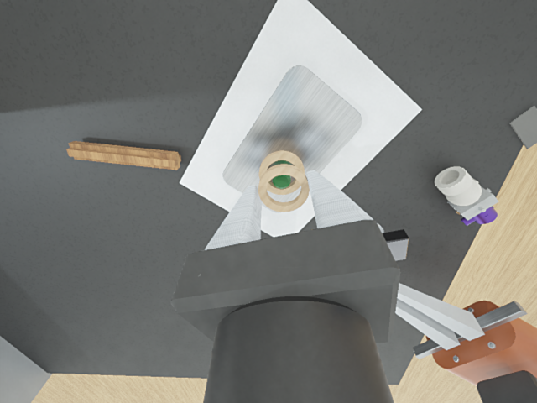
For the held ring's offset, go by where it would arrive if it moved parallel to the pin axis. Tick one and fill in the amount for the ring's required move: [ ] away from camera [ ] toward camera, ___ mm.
Toward camera, 1.4 mm
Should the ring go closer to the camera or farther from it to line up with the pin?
Closer
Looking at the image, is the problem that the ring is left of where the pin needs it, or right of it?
It's right of it.
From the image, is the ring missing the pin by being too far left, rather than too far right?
No
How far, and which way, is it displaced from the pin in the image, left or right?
1.6 mm right
